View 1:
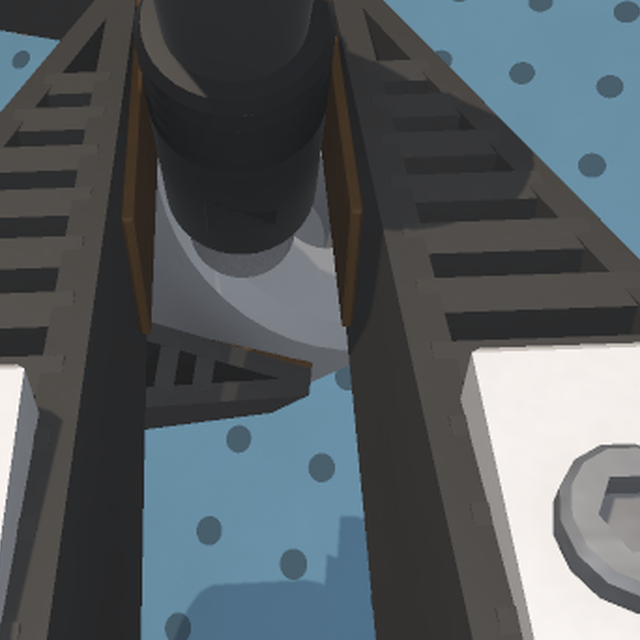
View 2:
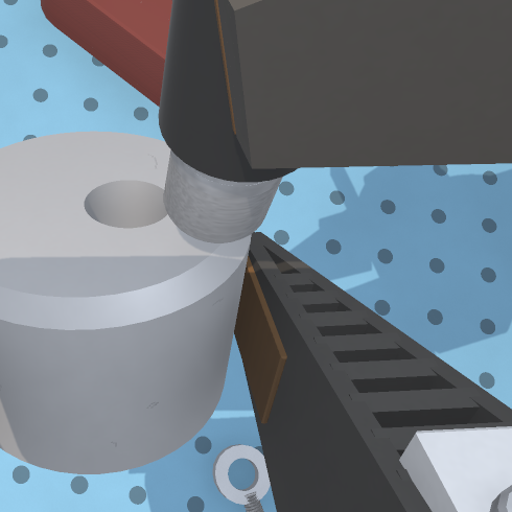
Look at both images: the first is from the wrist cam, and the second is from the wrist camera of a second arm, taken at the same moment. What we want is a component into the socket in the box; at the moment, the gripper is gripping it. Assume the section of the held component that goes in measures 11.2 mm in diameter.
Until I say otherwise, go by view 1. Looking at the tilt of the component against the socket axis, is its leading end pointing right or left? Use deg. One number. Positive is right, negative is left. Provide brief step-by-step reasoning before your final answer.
Leading end at (242, 228)
30 mm back along its center line: (237, 93)
If it were straight, that would be at (363, 115)
The difference has a component of 118.4 px left
At about 11.65 px/mm, that's 118.4 / 11.65 = 10.2 mm
Its back end leans asin(10.2 / 30) = 20° that way, so its leading end points right
Final answer: 20

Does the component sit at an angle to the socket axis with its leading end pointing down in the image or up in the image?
down

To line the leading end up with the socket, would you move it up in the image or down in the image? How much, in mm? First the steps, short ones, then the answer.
Leading end at (242, 228), socket at (320, 200)
Gap along the axis ≈ 6.4 mm
Pushed straight in, it lands at (223, 246)
Its miss has a component of 55.8 px down in the image
Scale that way ≈ 8.34 px/mm
Offset = 55.8 / 8.34 = 6.7 mm
Final answer: up, 6.7 mm
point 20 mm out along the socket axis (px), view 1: (397, 135)
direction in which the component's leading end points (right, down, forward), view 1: [0.03, 0.47, 0.88]
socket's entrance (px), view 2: (127, 202)
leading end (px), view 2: (214, 202)
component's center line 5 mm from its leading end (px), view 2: (223, 172)
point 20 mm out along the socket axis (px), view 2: (129, 45)
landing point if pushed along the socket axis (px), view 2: (208, 249)
